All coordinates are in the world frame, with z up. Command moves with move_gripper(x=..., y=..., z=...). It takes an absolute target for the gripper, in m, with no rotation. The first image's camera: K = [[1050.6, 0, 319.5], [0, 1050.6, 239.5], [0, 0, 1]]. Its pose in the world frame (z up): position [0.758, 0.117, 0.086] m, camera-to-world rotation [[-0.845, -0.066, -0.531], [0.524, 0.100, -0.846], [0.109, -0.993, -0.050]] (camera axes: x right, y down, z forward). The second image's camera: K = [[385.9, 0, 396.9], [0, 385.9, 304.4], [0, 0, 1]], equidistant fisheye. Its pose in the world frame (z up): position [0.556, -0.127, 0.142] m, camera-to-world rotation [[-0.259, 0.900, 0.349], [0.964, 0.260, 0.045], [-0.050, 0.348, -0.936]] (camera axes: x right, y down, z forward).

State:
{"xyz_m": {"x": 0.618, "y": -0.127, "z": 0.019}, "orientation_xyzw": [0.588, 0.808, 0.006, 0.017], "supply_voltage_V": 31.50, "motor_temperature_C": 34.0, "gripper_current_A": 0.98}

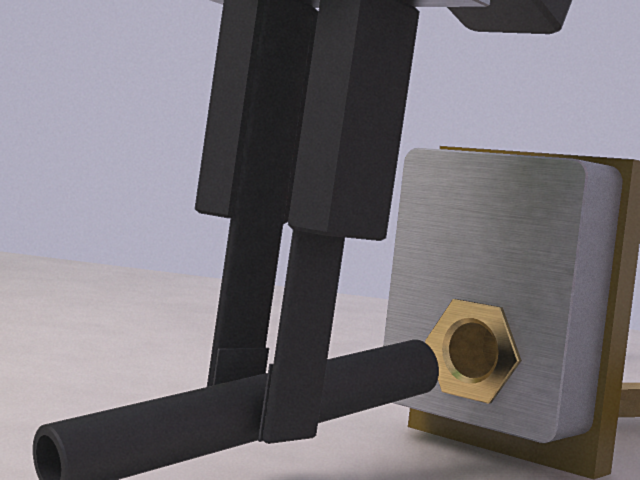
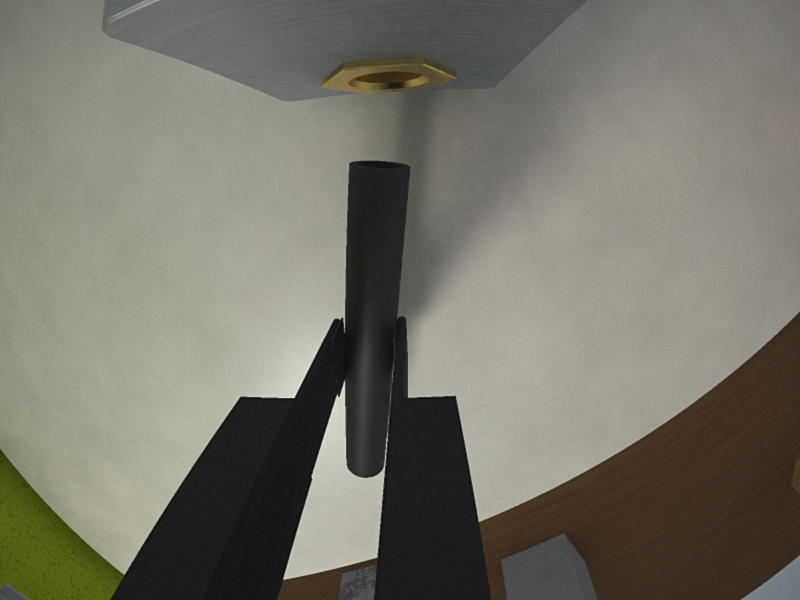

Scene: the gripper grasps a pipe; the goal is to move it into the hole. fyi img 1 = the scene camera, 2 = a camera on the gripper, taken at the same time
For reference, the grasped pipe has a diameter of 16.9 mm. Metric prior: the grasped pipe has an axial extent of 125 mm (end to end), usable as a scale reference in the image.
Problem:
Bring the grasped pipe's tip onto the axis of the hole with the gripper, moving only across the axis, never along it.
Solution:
move_gripper(x=0.617, y=-0.123, z=0.024)
